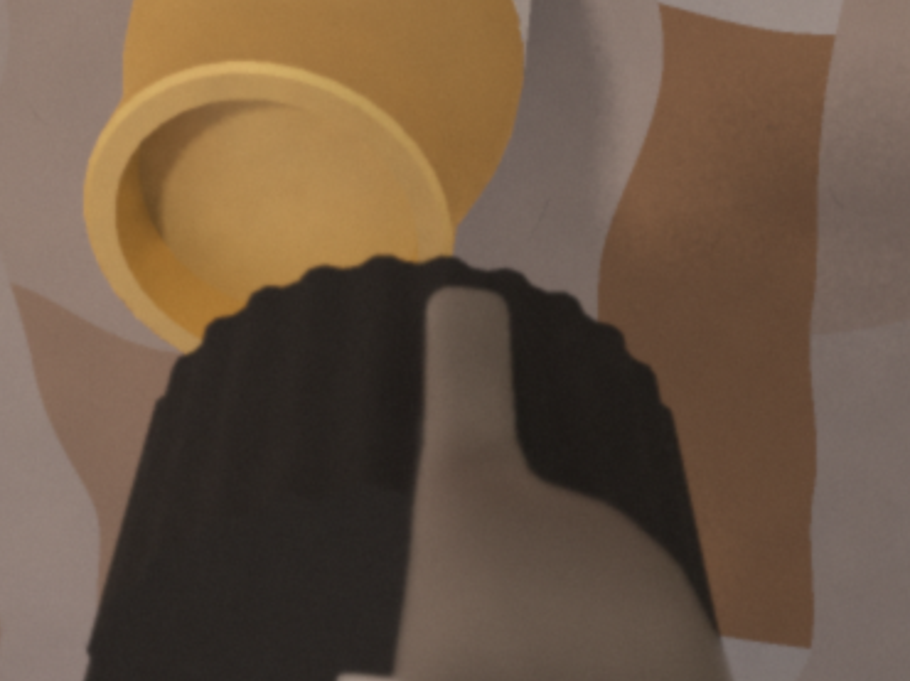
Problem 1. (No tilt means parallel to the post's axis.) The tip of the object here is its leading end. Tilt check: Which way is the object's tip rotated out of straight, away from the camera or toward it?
The tip is rotated 2° away from the camera.

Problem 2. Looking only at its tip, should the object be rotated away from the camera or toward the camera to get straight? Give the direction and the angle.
Toward the camera, 2°

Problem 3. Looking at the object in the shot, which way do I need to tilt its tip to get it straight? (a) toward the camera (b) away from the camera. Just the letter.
a

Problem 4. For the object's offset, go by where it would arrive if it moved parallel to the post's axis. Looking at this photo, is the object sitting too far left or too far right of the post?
It's sitting too far right.

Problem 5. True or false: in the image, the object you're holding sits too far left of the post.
False

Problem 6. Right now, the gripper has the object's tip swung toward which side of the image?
Left

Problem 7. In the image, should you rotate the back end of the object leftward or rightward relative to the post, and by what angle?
Leftward, 4°

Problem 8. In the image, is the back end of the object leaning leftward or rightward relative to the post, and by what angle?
Rightward, 4°

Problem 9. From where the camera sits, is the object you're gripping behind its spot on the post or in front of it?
In front

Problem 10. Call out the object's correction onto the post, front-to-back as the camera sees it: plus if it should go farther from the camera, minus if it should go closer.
+7 mm

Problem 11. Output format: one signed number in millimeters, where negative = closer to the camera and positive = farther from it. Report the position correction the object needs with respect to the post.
7
